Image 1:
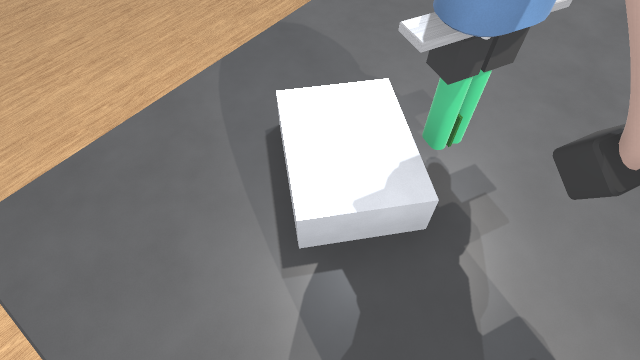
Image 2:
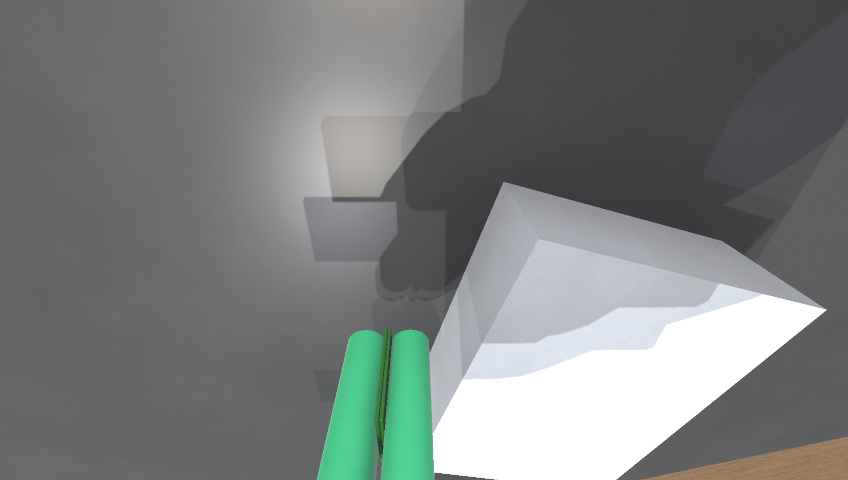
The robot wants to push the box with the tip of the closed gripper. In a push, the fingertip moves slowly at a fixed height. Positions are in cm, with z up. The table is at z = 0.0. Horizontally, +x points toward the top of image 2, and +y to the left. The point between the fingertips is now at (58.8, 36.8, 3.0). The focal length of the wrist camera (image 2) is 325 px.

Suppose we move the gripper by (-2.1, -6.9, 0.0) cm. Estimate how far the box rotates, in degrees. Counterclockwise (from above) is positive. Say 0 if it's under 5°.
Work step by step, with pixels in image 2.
The push goes from (389, 349) to (572, 383).
In image 2, it goes mostly right.
The center of mass is at (560, 361). Projected to the push's height, it's at (570, 384).
The push's line passes through the center of mass.
Pushing right, through the center of mass, slides it with almost no turn.
Answer: 0

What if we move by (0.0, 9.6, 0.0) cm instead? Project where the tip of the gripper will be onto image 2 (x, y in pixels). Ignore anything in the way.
(109, 353)

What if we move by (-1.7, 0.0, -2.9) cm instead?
(396, 323)

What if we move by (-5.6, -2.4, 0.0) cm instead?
(451, 435)

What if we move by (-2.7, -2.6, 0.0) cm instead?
(459, 394)

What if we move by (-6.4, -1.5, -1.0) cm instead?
(430, 422)
